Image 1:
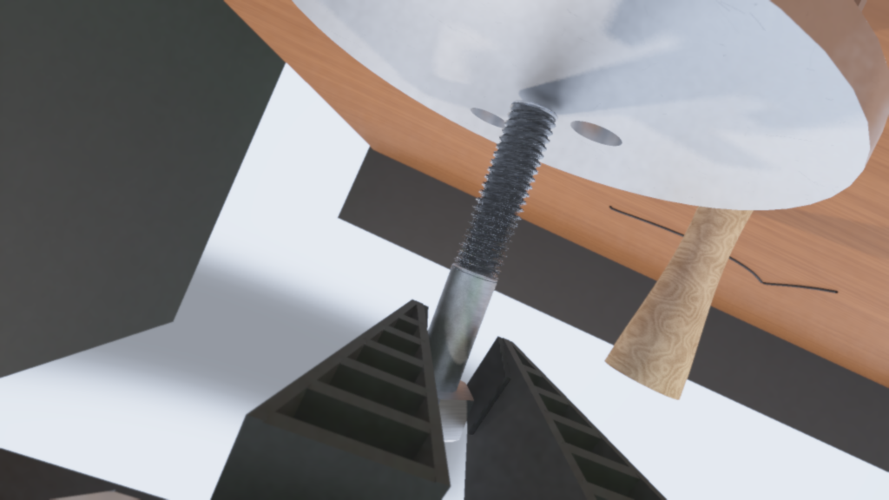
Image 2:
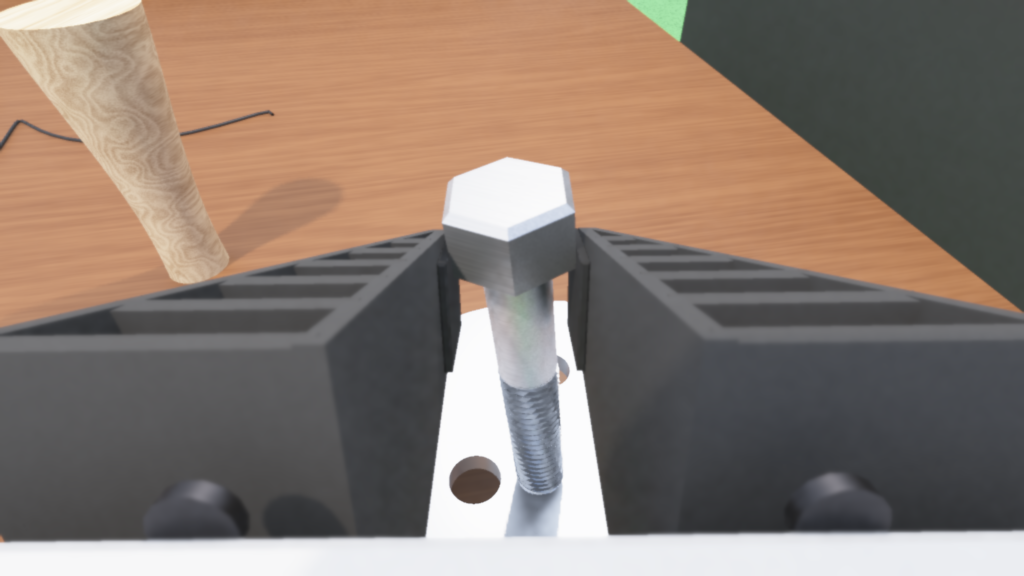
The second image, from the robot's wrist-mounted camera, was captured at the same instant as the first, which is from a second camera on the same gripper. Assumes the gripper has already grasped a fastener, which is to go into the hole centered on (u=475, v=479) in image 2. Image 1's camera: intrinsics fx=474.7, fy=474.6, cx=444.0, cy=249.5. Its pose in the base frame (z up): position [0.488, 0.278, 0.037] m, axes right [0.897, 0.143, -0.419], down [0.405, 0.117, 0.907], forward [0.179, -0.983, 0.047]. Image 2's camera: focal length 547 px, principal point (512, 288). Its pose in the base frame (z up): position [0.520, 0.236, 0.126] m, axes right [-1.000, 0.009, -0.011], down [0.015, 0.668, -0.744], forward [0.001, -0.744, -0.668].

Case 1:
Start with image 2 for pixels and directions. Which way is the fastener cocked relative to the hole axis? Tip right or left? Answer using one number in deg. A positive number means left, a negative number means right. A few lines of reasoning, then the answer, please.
Tip at (540, 473)
50 mm back along its center line: (523, 333)
If it were straight, that would be at (546, 332)
The difference has a component of 22.5 px left
At about 5.45 px/mm, that's 22.5 / 5.45 = 4.1 mm
Its tail end leans asin(4.1 / 50) = 5° that way, so its tip points right
Answer: -5
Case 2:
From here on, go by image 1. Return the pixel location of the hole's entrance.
(595, 133)
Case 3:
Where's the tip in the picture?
(535, 110)
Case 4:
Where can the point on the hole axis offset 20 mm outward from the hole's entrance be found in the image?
(560, 209)
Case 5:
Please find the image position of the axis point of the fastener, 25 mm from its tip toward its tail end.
(498, 209)
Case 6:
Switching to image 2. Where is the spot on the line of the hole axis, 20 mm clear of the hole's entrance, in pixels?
(469, 432)
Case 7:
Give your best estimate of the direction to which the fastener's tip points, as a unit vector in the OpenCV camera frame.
[0.09, 0.74, 0.67]
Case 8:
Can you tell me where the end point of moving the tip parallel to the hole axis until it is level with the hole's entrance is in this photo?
(540, 476)
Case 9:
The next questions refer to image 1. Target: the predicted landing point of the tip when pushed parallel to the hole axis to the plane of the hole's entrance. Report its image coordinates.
(538, 103)
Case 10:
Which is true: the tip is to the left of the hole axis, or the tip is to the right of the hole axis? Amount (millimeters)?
15.4 mm left
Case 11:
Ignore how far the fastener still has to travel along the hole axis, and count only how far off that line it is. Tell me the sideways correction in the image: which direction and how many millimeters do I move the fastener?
Right, 15.4 mm
